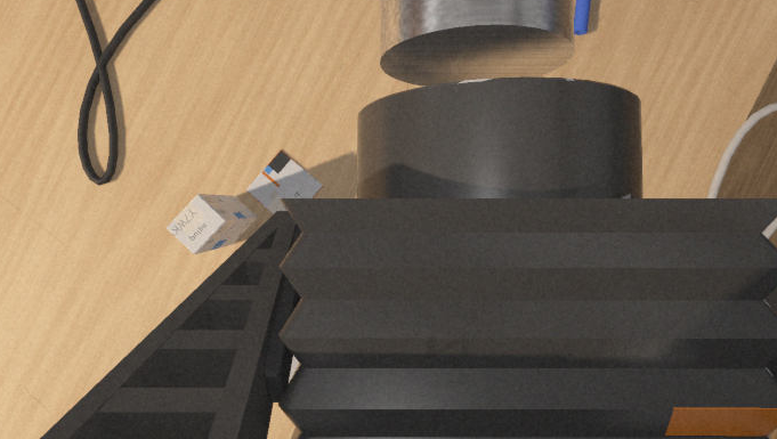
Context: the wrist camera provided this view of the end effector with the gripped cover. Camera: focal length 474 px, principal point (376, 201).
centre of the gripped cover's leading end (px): (489, 115)
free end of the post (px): (473, 62)
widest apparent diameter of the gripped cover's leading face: 281 px
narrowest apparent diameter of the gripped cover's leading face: 60 px
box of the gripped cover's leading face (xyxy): [358, 76, 639, 137]
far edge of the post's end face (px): (474, 87)
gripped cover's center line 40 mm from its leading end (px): (492, 420)
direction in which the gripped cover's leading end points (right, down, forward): [0.00, -1.00, 0.04]
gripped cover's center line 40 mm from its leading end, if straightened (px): (492, 420)
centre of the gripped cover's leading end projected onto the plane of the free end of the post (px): (489, 63)
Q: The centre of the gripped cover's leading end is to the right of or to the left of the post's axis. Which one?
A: right
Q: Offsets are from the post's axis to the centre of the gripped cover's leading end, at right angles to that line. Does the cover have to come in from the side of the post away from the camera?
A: Yes
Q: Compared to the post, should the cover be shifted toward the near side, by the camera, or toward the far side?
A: Toward the near side, 0.9 mm.
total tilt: 0°
